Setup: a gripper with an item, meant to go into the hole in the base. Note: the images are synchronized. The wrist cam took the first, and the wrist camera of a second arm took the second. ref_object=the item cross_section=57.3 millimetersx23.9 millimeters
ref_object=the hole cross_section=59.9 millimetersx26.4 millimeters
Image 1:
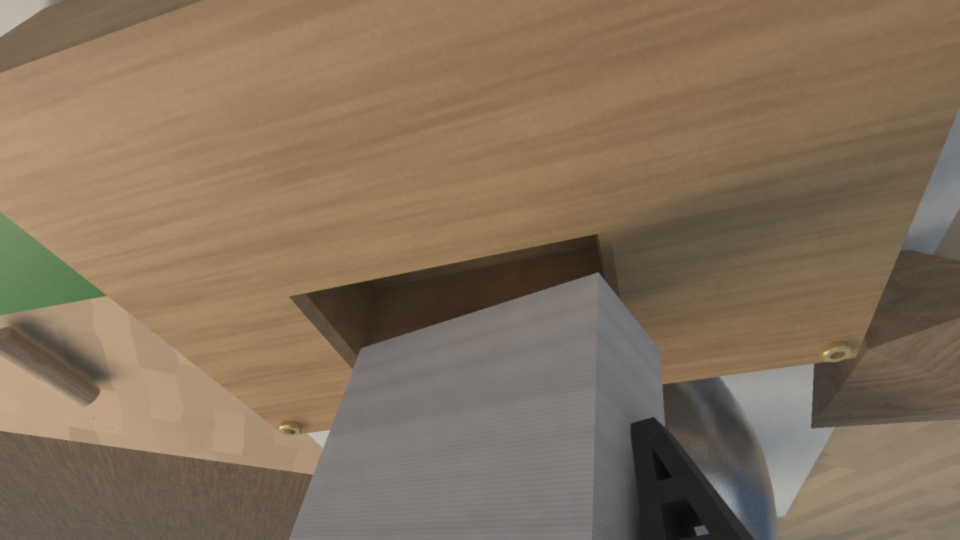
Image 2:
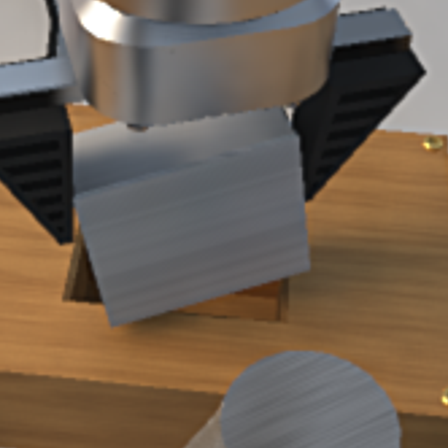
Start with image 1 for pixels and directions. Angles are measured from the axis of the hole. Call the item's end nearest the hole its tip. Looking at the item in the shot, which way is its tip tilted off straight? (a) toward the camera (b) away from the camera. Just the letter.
a
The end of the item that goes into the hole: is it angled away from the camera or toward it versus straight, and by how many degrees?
Toward the camera, 2°
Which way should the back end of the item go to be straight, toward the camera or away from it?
Toward the camera, by 2°.
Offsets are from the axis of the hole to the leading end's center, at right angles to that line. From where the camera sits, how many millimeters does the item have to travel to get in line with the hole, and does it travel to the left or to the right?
7.2 mm, to the left
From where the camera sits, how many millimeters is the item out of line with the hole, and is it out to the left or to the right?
7.2 mm, to the right
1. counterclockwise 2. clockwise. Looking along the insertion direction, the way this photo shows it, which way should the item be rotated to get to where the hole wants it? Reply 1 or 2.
2
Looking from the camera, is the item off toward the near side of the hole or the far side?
Far side
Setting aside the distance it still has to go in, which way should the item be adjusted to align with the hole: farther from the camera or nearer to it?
Nearer
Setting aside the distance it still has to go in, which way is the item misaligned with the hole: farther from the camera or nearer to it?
Farther
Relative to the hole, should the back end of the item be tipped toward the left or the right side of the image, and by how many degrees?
Toward the right side, 9 degrees
